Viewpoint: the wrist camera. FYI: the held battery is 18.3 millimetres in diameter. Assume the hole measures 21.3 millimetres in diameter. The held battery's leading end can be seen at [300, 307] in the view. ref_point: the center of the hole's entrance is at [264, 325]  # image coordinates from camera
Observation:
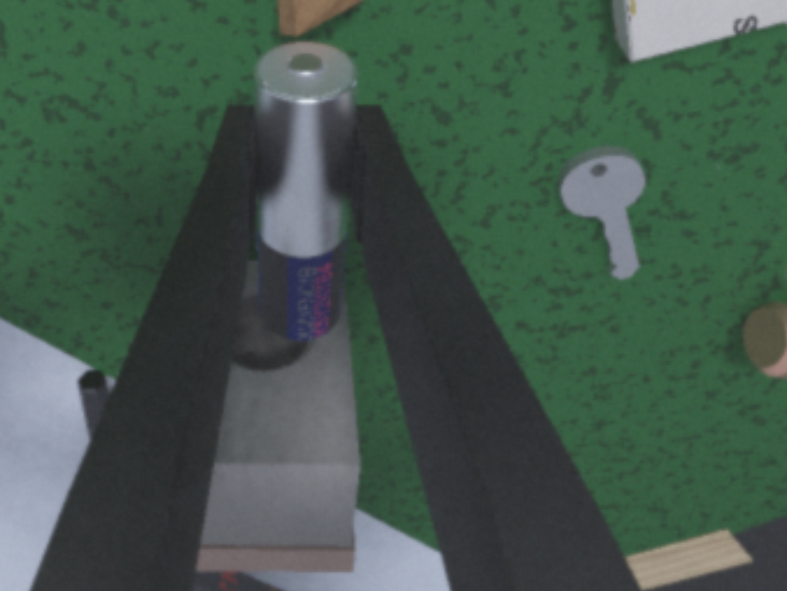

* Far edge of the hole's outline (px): [264, 289]
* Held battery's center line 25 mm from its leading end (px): [301, 229]
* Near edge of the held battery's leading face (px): [300, 341]
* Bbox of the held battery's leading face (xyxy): [259, 276, 340, 341]
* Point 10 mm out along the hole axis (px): [263, 296]

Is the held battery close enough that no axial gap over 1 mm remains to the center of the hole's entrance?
No
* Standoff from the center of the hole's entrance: 5.6 mm
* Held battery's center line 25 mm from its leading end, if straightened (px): [301, 227]
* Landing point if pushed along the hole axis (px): [299, 323]

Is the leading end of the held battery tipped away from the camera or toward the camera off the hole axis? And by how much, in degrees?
1.3 degrees away

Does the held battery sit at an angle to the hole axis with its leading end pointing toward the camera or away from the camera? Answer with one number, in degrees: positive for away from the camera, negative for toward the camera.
1.3
